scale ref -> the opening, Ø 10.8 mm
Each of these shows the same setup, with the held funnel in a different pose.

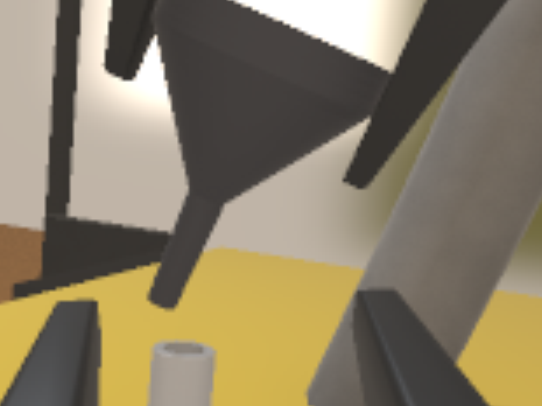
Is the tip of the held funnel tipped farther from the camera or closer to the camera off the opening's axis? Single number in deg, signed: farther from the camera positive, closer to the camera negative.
+6.0

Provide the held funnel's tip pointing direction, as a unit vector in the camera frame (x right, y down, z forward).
[-0.40, 0.88, 0.24]

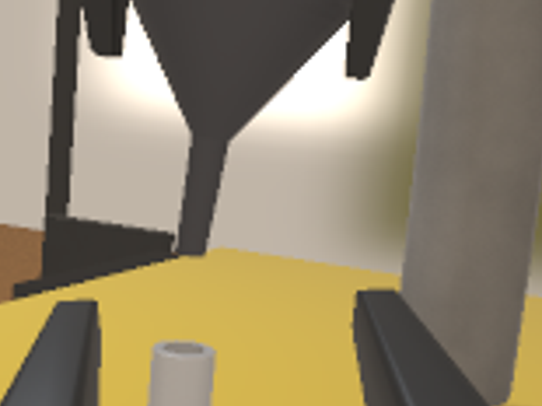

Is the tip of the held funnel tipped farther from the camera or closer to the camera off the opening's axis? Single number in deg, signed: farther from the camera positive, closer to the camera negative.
-1.2

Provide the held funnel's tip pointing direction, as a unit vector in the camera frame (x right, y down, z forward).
[-0.18, 0.97, 0.15]

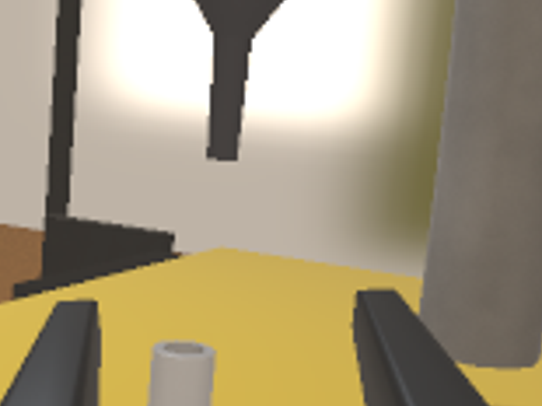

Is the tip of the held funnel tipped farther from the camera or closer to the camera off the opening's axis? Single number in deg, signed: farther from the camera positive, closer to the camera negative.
0.0

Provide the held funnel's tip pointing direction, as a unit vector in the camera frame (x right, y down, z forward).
[-0.09, 0.98, 0.18]

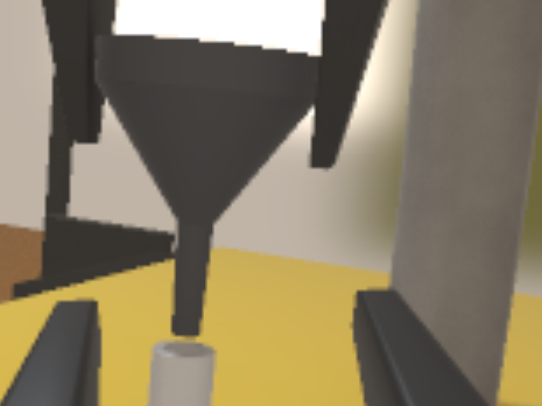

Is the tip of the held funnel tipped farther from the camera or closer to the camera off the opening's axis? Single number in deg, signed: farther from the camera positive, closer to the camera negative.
0.0

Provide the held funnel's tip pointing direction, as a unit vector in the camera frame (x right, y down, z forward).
[-0.09, 0.98, 0.18]

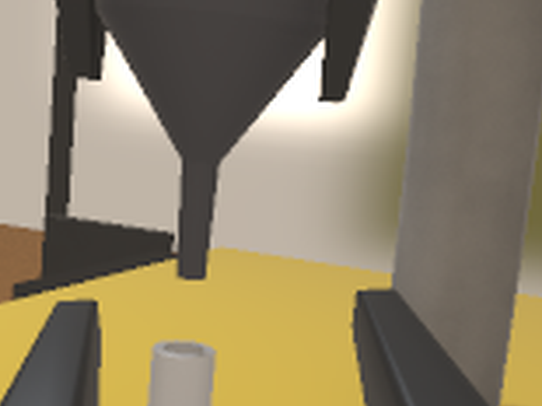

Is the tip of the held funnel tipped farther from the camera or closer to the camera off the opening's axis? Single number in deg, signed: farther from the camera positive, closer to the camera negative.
0.0

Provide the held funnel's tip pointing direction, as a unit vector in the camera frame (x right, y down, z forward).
[-0.09, 0.98, 0.18]

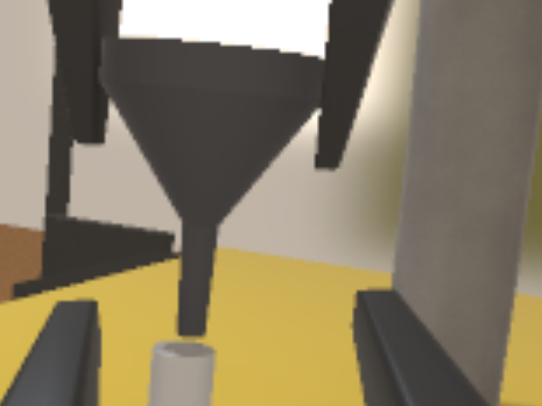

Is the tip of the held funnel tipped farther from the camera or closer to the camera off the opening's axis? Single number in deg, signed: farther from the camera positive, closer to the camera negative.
0.0

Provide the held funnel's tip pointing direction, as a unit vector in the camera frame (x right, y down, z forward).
[-0.09, 0.98, 0.18]

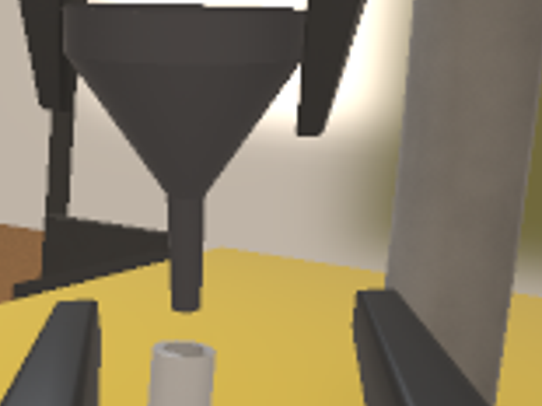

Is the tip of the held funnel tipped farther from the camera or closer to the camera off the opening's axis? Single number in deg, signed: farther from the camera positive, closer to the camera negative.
+7.6

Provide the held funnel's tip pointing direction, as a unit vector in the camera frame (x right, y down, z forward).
[-0.02, 0.95, 0.31]
